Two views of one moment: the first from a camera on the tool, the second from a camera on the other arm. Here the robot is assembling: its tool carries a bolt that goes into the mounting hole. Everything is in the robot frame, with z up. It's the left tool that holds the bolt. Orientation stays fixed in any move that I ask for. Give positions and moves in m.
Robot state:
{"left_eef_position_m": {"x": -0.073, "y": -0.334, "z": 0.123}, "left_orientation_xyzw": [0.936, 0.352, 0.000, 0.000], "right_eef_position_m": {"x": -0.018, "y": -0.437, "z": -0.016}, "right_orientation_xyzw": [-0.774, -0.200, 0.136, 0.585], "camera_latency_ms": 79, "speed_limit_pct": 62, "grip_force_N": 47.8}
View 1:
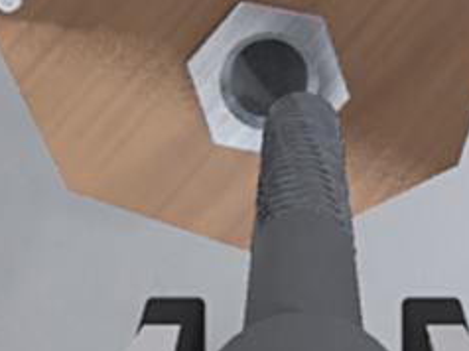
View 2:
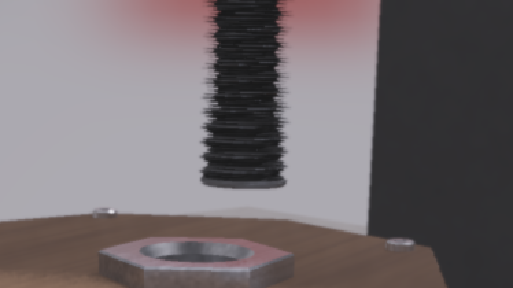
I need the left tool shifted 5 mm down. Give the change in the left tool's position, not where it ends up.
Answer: {"x": 0.000, "y": 0.000, "z": -0.005}
